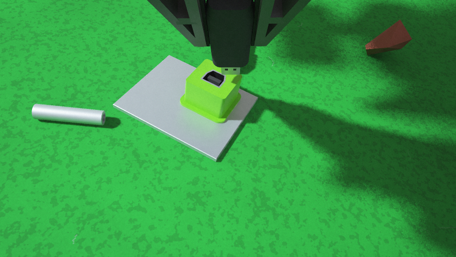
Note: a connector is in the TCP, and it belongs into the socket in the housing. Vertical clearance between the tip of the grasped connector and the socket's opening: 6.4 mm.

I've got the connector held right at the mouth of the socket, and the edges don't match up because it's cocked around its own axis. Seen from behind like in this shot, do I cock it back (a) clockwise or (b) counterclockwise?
a

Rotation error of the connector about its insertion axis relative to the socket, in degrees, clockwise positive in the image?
-29

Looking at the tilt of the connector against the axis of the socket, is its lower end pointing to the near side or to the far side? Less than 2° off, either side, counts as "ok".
Far side

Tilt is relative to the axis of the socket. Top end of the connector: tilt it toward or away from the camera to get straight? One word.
away

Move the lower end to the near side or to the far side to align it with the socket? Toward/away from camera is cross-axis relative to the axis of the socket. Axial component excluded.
Near side

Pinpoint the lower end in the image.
x=230, y=67

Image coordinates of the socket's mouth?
x=214, y=77

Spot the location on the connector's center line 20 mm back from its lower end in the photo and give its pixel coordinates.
x=230, y=44

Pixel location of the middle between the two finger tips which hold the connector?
x=230, y=40

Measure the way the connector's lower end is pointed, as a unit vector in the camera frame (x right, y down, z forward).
[0.01, 0.23, 0.97]

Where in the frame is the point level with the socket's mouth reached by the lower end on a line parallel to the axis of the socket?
x=228, y=78
